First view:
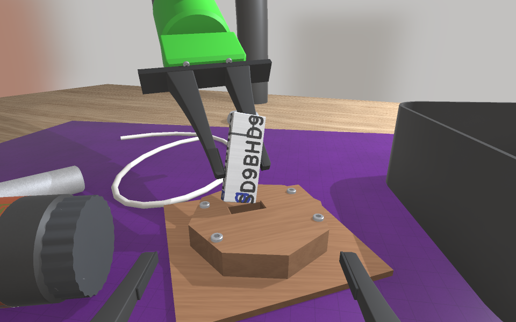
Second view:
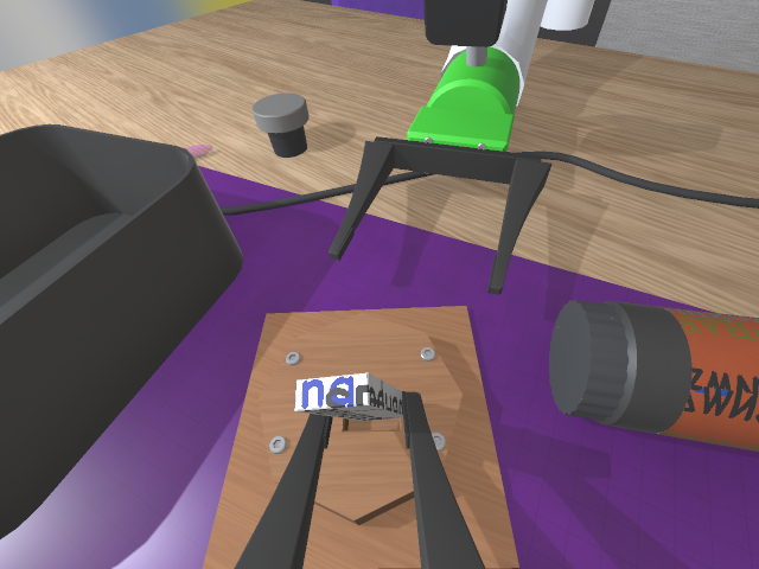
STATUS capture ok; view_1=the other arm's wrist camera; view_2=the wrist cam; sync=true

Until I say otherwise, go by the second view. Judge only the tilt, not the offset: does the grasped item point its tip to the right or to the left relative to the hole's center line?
right
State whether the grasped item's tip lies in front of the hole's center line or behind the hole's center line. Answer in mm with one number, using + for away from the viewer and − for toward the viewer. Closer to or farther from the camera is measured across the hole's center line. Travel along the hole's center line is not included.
0.4
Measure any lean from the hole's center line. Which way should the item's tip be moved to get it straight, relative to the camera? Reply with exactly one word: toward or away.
toward
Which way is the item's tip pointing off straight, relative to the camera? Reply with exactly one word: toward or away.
away
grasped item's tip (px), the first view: (238, 201)
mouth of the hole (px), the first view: (246, 207)
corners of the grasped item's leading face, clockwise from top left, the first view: (221, 199), (251, 201), (254, 203), (224, 201)
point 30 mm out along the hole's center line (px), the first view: (245, 163)
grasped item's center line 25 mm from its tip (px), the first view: (242, 162)
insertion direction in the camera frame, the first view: [0.00, 0.93, 0.36]
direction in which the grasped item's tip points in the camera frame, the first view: [-0.12, 0.99, 0.03]
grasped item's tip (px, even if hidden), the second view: (385, 408)
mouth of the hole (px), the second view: (371, 417)
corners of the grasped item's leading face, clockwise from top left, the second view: (361, 400), (409, 396), (410, 416), (362, 419)
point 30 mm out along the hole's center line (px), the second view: (364, 386)
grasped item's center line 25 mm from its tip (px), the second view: (366, 402)
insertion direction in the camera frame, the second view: [0.06, 0.64, 0.76]
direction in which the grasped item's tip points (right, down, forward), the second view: [0.27, 0.39, 0.88]
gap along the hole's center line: 5.8 mm
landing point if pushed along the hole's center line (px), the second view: (386, 413)
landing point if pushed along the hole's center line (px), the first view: (238, 209)
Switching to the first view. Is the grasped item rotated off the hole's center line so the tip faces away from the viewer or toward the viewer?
toward
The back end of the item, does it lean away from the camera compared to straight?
Yes
